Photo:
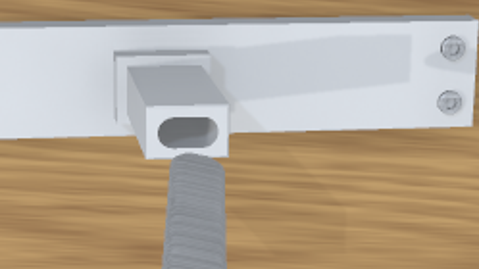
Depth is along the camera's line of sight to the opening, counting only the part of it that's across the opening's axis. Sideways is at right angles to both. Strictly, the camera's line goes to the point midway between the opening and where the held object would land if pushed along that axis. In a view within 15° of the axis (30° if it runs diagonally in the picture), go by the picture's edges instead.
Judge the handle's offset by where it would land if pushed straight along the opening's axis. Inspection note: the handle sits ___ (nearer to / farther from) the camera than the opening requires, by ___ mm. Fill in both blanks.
Farther from, 1.8 mm

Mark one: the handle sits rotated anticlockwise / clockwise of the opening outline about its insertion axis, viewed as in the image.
clockwise

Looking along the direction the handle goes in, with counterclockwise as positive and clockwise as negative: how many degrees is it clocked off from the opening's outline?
-12°

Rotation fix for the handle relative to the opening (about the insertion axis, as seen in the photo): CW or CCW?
CCW

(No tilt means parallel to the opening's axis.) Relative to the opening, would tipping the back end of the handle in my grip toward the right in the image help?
Yes
